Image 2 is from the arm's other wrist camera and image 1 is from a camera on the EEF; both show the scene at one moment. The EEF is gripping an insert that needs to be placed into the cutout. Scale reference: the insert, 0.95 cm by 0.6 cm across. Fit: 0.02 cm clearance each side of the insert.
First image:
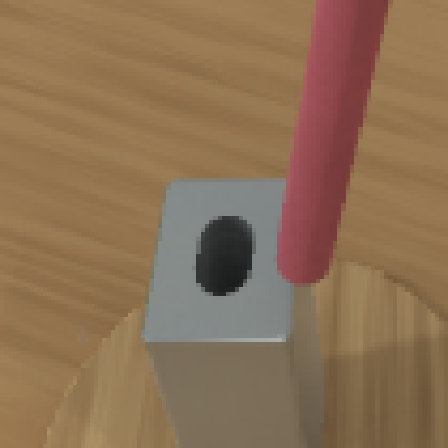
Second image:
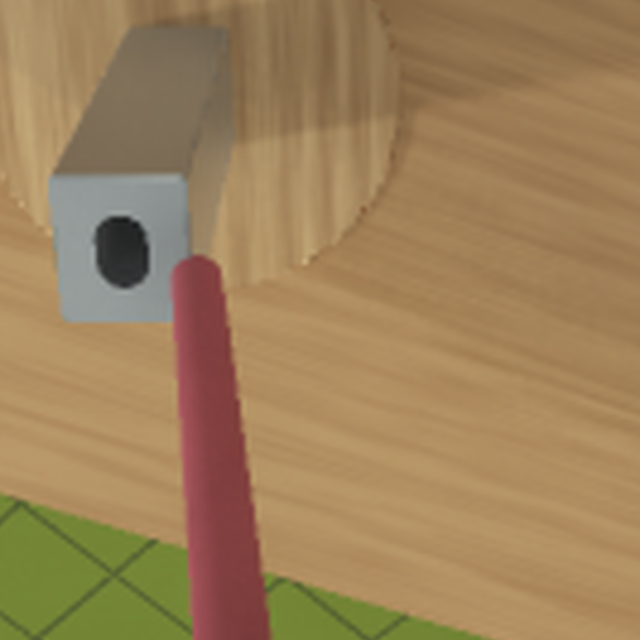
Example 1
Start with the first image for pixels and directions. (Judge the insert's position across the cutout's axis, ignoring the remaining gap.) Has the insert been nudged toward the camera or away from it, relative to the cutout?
Toward it

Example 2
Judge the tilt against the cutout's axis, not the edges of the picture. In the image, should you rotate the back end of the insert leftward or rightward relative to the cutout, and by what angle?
Leftward, 9°

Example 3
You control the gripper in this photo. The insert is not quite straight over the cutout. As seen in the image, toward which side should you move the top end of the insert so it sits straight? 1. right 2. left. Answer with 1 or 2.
2

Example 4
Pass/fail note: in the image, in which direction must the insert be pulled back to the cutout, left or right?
Left
